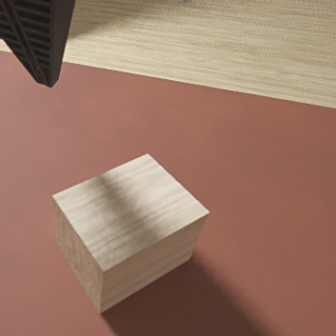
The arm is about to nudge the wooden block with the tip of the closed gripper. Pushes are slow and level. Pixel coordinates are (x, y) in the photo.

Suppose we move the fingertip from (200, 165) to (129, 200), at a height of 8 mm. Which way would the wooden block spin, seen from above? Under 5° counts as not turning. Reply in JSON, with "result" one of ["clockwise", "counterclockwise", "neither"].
{"result": "counterclockwise"}
